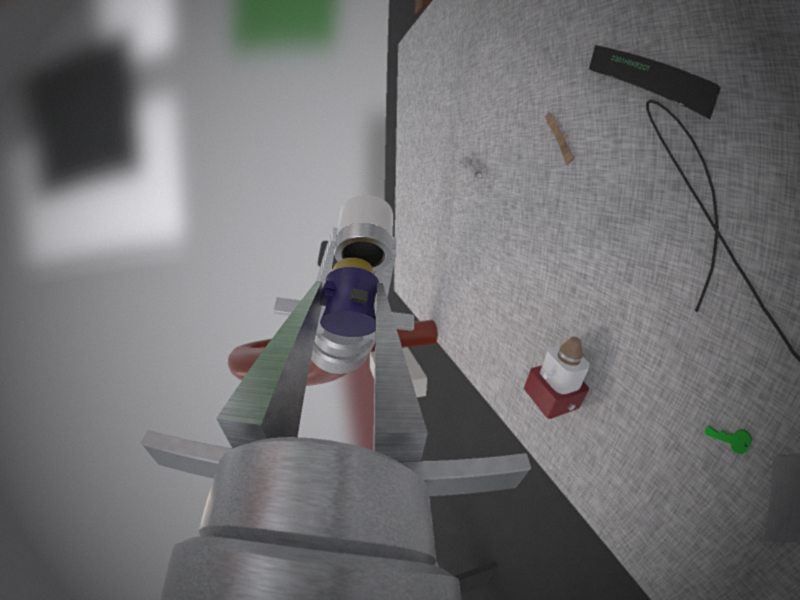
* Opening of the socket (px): (363, 255)
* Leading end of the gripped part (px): (353, 269)
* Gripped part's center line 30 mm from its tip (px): (349, 319)
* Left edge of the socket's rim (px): (343, 254)
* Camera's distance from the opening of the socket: 17.9 cm
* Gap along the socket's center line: 8 mm
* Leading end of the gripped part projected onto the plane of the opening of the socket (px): (354, 258)

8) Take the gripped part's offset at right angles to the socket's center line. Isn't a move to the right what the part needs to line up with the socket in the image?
Yes

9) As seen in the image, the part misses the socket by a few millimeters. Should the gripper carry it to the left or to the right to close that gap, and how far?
To the right, 5 mm

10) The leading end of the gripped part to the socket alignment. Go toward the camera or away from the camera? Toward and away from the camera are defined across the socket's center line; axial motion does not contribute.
Toward
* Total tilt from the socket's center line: 0.0 degrees
